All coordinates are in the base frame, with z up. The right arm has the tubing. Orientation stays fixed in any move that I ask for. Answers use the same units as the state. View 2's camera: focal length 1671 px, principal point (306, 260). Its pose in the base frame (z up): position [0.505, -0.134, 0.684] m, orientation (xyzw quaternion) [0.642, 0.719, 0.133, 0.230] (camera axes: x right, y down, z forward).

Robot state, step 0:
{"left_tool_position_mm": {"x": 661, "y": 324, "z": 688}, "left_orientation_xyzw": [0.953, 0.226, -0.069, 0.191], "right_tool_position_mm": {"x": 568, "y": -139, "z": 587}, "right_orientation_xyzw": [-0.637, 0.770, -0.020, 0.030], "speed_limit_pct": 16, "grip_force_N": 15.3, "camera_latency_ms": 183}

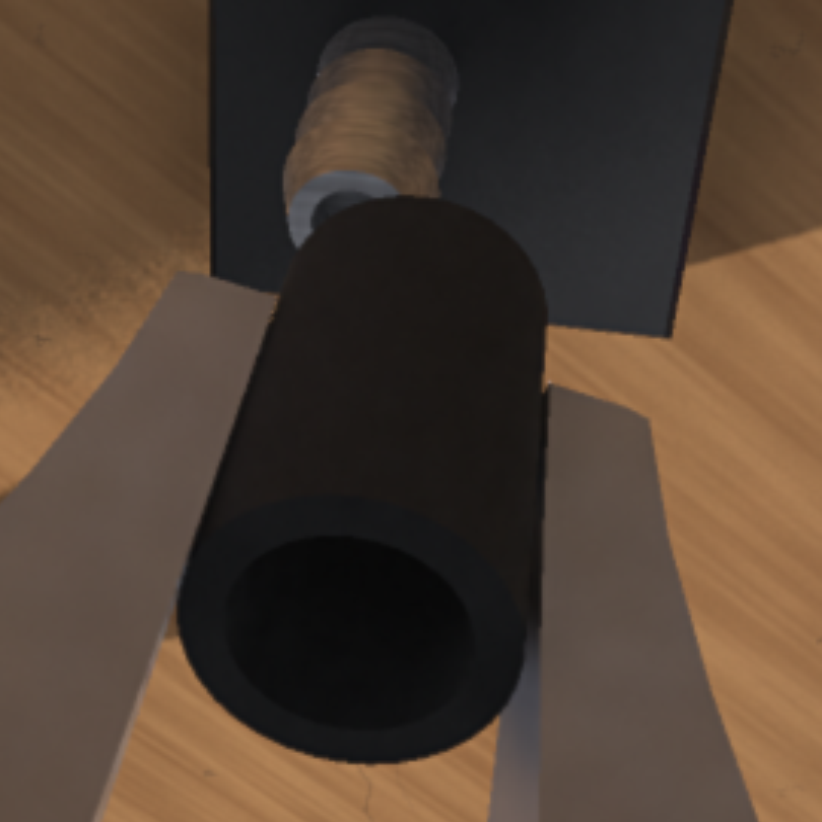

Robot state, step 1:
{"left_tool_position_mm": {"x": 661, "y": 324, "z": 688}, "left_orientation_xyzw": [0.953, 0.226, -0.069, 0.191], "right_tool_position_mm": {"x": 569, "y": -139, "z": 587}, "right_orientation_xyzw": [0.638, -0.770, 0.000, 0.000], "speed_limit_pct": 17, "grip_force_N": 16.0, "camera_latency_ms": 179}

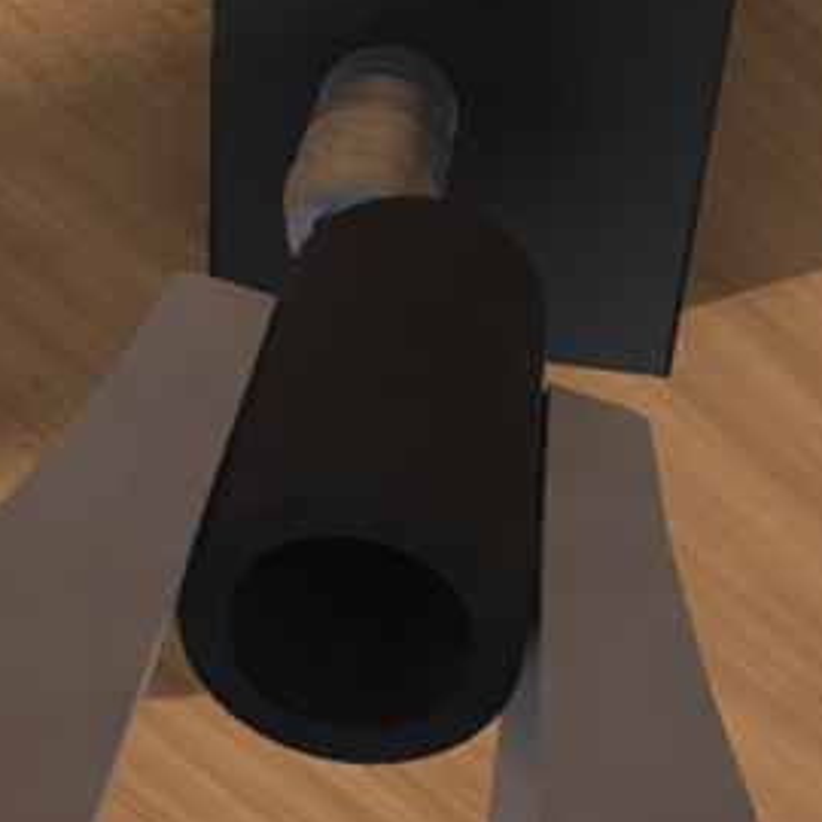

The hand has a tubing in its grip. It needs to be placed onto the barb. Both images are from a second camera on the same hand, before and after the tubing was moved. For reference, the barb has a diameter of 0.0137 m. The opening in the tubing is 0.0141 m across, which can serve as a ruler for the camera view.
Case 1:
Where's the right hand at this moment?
{"x": 569, "y": -139, "z": 587}
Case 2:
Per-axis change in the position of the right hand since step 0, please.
{"x": 1, "y": 0, "z": 0}
